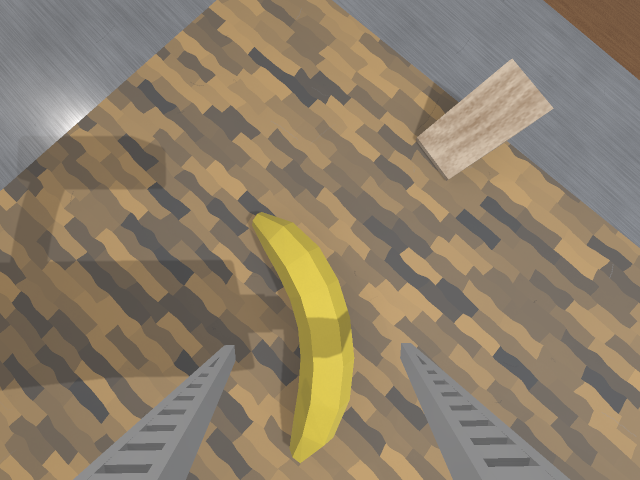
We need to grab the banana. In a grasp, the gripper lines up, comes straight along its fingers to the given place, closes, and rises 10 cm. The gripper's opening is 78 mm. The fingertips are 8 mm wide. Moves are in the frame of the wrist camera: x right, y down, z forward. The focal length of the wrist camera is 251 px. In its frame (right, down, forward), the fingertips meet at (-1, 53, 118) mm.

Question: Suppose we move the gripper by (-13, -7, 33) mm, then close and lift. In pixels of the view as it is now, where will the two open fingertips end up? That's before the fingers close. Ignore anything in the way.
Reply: (232, 316) and (361, 315)

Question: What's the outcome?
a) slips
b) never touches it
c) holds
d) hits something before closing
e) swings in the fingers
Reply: c

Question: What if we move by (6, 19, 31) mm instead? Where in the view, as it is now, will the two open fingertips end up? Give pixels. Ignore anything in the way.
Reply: (263, 361) and (394, 360)

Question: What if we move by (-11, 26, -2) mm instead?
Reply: (209, 411) and (378, 409)

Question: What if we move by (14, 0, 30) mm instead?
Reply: (275, 329) and (407, 328)
